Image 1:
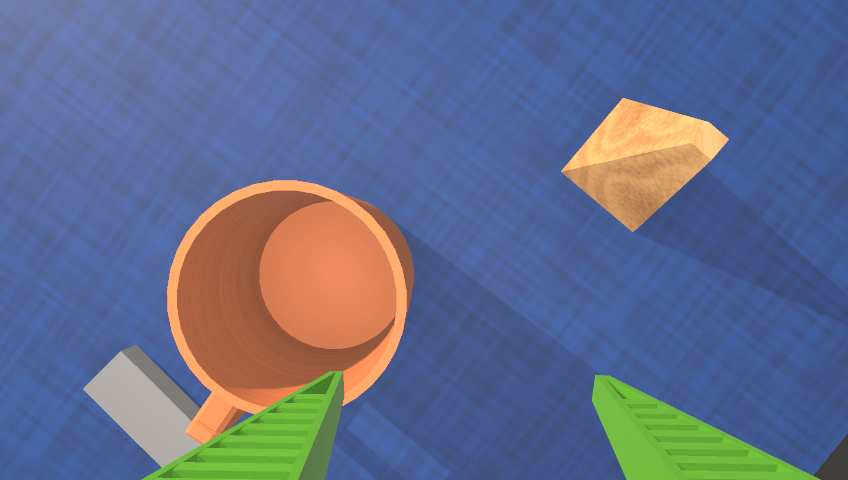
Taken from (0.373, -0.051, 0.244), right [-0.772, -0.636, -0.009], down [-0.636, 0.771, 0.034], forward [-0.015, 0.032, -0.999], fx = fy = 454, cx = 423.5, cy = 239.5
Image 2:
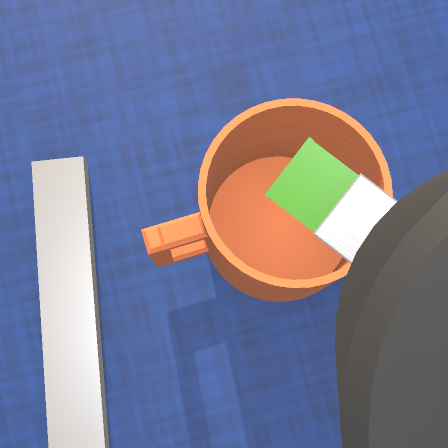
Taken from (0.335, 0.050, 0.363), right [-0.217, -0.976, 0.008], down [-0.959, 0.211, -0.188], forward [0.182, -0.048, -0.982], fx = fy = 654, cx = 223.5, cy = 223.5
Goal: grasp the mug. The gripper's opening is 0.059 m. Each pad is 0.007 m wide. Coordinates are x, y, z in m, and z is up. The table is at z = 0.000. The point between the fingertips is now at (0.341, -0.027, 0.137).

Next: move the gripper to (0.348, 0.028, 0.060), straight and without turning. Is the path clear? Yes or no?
No
